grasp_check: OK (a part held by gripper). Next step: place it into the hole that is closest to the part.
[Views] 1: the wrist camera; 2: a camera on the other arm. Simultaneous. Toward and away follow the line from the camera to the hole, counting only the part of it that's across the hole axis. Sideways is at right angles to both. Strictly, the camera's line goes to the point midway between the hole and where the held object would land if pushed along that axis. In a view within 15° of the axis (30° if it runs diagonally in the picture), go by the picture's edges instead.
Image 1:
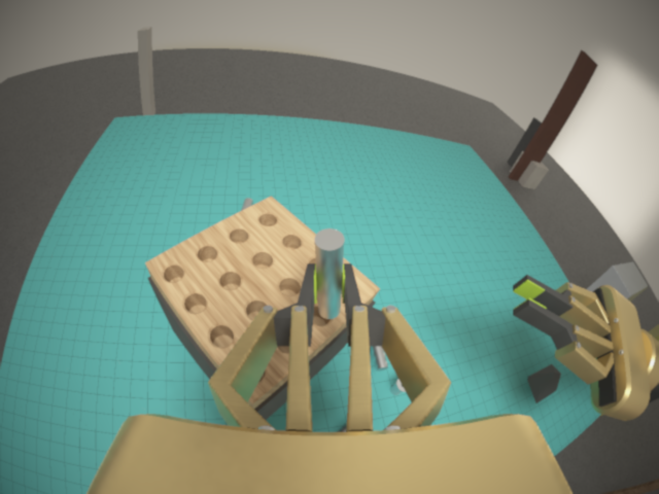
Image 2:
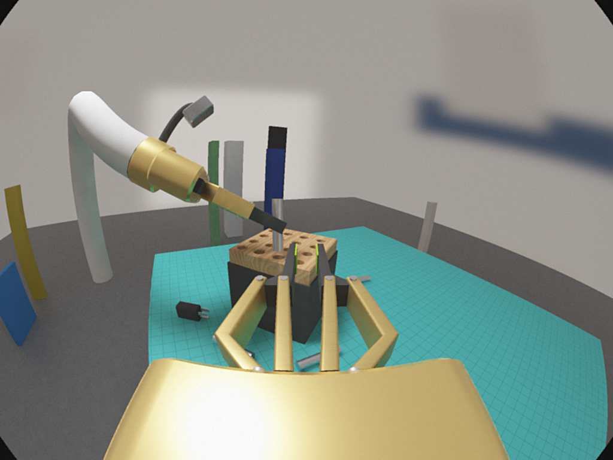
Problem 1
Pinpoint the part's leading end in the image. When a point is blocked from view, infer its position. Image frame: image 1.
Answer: (329, 309)

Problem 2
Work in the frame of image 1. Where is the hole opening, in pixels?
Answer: (320, 314)

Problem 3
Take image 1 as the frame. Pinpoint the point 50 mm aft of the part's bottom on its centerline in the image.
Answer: (329, 267)

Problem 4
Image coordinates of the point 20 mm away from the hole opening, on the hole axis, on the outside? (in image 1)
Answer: (326, 301)

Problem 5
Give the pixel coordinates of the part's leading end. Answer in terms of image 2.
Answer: (278, 250)

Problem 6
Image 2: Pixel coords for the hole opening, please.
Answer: (278, 256)

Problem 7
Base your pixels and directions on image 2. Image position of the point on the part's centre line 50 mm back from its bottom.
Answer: (277, 216)

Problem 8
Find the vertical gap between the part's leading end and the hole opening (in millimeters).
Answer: 12.1 mm

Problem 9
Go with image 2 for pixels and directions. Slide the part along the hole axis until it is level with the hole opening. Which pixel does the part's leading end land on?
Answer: (277, 257)

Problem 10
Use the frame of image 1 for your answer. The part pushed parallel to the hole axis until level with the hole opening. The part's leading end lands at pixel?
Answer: (326, 317)

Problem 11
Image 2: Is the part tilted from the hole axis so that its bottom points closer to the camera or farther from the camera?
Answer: Closer

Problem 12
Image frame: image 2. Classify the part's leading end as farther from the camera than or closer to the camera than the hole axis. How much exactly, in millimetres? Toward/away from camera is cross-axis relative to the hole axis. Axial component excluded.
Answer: Closer, 4.5 mm

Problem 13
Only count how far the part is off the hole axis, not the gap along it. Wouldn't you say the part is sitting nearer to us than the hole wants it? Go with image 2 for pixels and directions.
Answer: Yes

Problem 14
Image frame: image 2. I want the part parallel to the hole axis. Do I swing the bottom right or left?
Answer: Left
